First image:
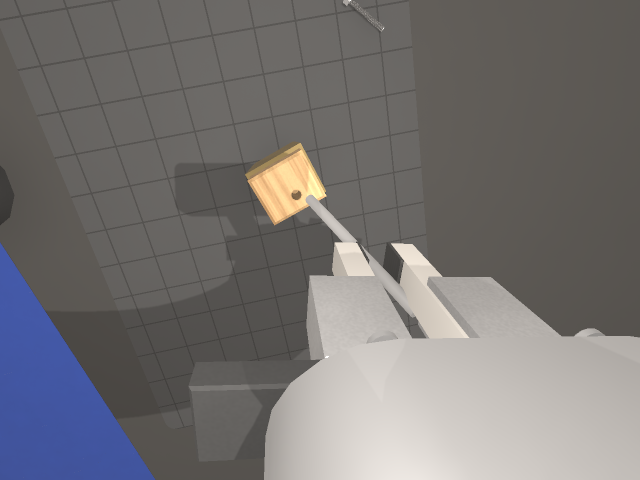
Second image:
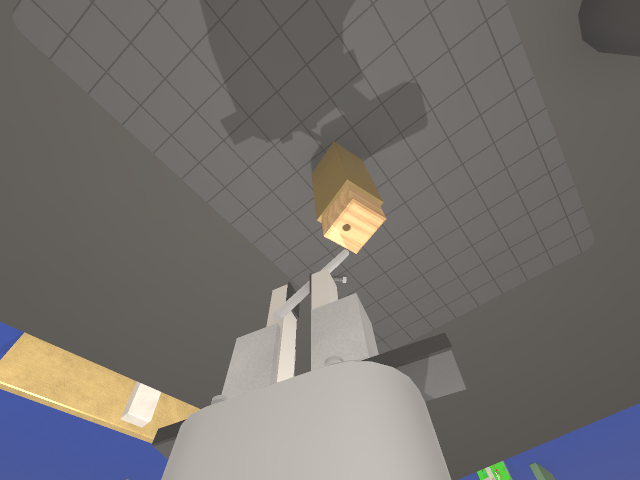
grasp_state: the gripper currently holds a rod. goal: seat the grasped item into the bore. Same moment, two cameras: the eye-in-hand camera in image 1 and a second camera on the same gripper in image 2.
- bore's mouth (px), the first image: (296, 195)
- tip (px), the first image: (309, 198)
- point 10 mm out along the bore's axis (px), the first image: (297, 198)
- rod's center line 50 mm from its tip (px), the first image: (382, 276)
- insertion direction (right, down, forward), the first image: [-0.10, -0.31, 0.95]
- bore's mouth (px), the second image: (346, 228)
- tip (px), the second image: (345, 252)
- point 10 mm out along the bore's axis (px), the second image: (349, 236)
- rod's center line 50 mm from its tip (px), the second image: (297, 297)
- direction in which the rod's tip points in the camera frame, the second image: [0.48, -0.36, 0.80]
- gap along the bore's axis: 21 mm
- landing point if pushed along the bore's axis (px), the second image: (341, 233)
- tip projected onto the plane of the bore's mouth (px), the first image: (305, 191)
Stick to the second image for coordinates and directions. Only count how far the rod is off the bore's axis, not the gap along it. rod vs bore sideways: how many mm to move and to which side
4 mm, right
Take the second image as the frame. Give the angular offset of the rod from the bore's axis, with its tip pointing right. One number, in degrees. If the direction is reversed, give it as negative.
28
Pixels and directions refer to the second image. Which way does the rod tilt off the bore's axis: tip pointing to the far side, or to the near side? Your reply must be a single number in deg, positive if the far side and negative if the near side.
17
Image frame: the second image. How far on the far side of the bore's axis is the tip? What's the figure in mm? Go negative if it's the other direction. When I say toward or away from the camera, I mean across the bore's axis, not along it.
3
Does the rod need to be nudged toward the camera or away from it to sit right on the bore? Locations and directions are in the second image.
Toward it
